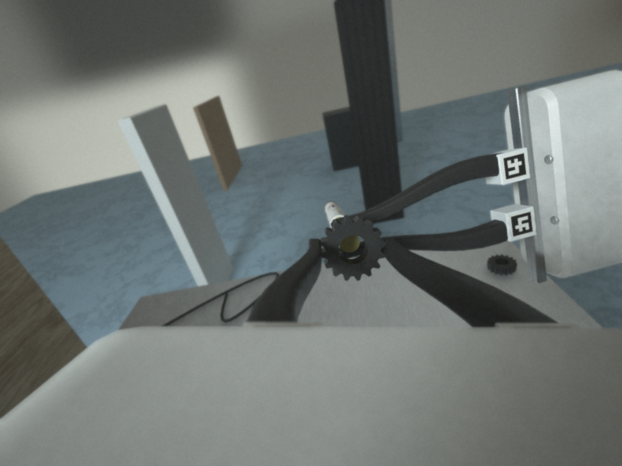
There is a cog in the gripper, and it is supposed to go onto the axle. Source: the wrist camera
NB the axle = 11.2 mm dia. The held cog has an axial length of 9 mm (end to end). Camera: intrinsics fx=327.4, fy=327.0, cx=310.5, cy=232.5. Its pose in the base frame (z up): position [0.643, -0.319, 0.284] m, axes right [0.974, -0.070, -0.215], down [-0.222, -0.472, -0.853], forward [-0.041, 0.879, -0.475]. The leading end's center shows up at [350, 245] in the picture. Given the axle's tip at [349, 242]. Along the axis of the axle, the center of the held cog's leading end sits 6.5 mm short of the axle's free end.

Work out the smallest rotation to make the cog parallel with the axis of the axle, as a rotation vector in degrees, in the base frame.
[0, 0, 0]
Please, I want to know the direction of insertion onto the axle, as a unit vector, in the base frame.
[0.00, 0.96, -0.29]
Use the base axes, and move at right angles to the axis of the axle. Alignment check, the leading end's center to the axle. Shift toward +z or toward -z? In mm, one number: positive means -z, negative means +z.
0.0
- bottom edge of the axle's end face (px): [349, 252]
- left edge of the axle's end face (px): [339, 242]
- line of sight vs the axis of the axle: 15°
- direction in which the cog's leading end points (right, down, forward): [0.00, -0.20, 0.98]
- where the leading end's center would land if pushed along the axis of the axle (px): [349, 242]
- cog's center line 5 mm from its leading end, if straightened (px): [352, 247]
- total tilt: 0°
